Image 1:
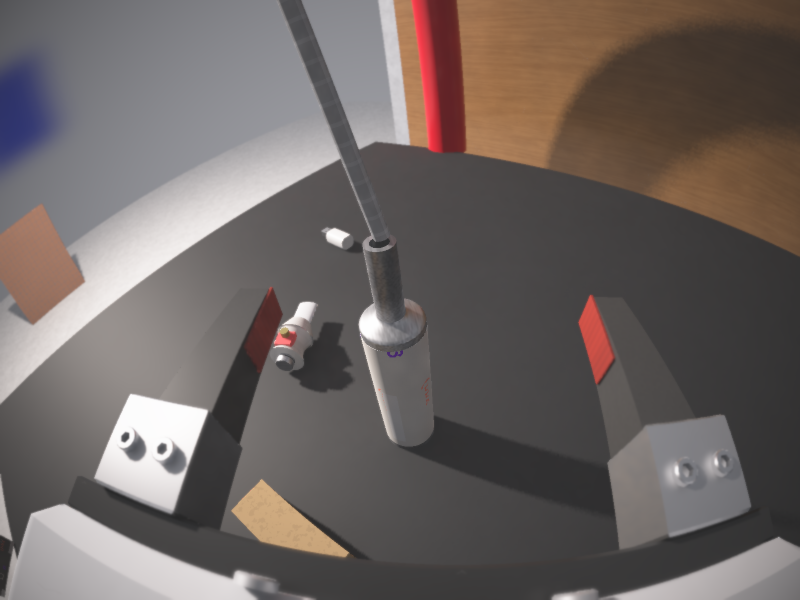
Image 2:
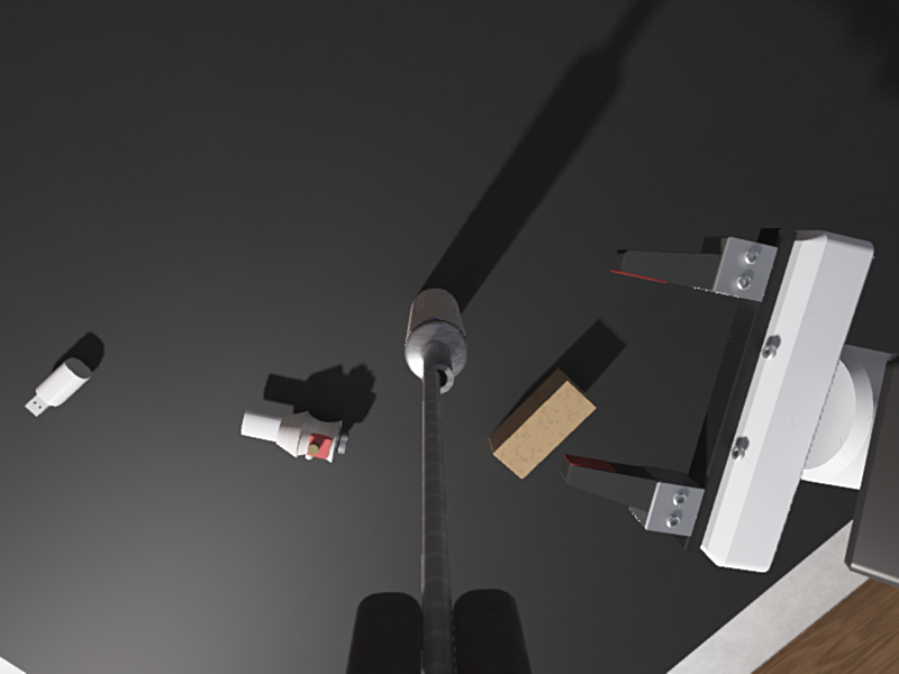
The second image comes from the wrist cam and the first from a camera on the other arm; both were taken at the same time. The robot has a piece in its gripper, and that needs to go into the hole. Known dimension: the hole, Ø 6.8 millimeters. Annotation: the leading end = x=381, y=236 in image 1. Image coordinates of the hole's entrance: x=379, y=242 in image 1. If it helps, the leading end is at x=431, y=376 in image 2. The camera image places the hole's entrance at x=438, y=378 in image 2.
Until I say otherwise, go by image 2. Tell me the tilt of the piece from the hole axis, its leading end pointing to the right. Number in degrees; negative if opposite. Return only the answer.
0
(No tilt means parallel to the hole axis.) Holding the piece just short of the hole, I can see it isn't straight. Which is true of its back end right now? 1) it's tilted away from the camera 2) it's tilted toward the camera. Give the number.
1
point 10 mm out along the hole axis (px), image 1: x=374, y=215
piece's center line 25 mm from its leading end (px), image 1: x=355, y=168
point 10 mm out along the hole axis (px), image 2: x=438, y=388
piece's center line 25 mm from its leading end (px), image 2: x=432, y=415
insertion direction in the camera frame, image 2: [-0.03, -0.24, 0.97]
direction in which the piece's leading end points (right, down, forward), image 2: [-0.04, -0.41, 0.91]
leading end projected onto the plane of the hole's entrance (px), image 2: x=431, y=376
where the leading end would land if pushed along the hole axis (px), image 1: x=381, y=238
